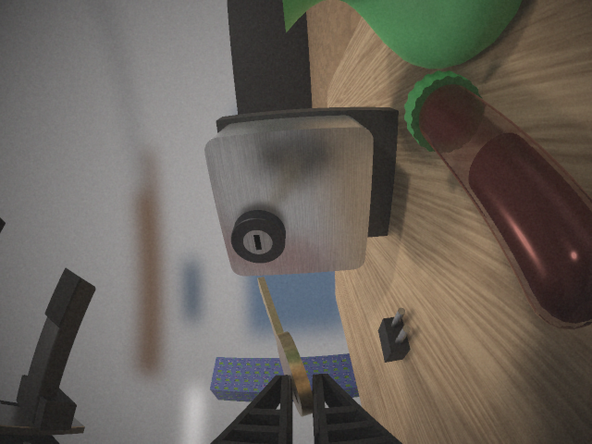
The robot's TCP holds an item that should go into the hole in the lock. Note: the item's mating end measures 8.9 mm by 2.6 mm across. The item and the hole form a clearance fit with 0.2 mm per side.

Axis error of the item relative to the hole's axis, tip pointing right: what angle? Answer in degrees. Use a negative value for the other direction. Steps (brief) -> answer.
Tip at (260, 280)
50 mm back along its center line: (297, 383)
If it were straight, that would be at (248, 389)
The difference has a component of 47.7 px right
At about 3.3 px/mm, that's 47.7 / 3.3 = 14.5 mm
Its back end leans asin(14.5 / 50) = 17° that way, so its tip points left
=> -17
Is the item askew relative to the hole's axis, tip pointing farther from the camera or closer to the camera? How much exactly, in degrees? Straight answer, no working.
farther, 4°
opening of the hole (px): (257, 242)
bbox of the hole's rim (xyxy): [253, 234, 261, 250]
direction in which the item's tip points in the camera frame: [-0.31, -0.47, 0.83]
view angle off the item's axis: 43°
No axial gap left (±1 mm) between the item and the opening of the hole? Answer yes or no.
no
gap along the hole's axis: 26.5 mm
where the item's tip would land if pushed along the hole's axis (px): (265, 244)
